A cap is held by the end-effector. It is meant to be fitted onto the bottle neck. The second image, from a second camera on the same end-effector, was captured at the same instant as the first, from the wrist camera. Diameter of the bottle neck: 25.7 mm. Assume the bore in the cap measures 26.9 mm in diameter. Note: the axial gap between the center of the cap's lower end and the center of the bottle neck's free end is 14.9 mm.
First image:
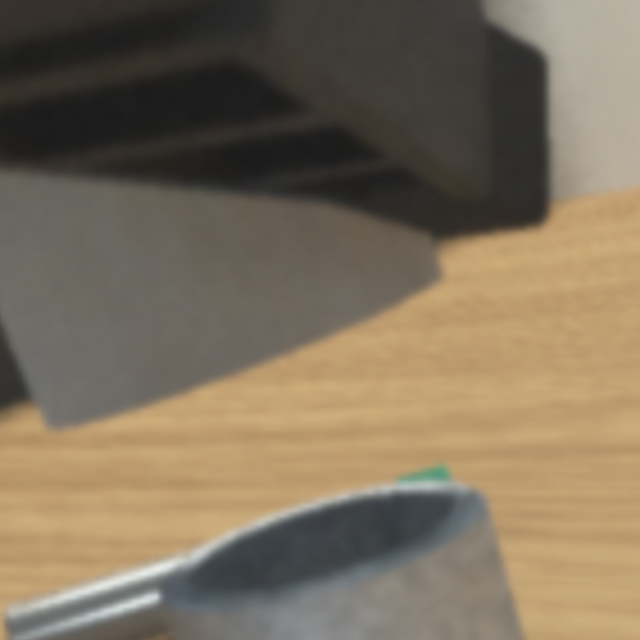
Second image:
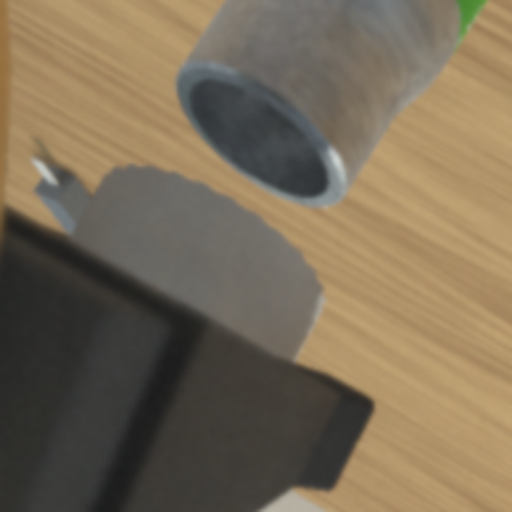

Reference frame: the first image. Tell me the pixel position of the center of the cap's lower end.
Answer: [245, 350]

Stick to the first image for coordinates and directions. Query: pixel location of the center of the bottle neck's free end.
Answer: [320, 538]

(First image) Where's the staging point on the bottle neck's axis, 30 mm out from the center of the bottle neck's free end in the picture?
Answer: [201, 144]

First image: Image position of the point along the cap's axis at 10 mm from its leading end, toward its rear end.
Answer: [195, 221]

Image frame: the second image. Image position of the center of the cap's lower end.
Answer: [213, 247]

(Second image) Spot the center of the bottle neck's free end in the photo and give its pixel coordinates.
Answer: [258, 141]

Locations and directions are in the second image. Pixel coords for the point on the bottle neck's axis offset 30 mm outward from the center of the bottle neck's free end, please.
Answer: [132, 336]

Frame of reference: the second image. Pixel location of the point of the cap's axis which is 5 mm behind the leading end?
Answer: [195, 281]

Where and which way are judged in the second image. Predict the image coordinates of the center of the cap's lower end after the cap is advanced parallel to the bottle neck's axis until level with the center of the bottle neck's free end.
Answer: [275, 152]

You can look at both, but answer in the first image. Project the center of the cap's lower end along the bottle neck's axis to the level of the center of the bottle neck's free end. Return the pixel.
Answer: [301, 537]

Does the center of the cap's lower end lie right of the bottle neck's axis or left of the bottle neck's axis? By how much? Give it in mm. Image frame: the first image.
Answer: Left, 1.3 mm

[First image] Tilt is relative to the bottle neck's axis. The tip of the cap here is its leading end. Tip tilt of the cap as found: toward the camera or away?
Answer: As found, the tip is tilted 3° toward the camera.

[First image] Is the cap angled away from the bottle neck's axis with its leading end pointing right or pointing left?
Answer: Right

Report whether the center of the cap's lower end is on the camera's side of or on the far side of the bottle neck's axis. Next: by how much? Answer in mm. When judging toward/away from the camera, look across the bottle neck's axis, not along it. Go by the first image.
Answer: Far side, 2.1 mm
